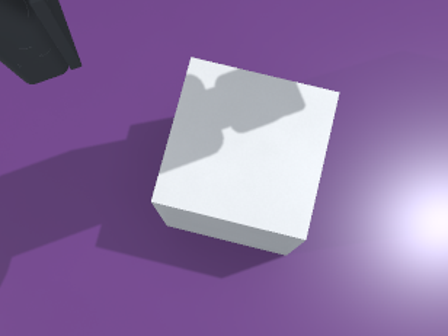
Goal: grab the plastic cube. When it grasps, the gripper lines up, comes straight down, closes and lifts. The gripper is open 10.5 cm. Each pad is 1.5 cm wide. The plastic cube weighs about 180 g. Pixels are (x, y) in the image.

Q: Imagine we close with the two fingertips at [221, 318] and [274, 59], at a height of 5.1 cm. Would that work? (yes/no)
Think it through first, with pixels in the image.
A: Way in: clear.
The fingers overlap it by 0.8 cm from their tips.
Width at the pads: 5.8 cm
Once gripped, the pads press on it head-on.
Weight: about 180 g
Center of mass: [243, 166], 0.4 cm horizontally from the middle of where it's gripped
The pads can hold that.
Answer: yes
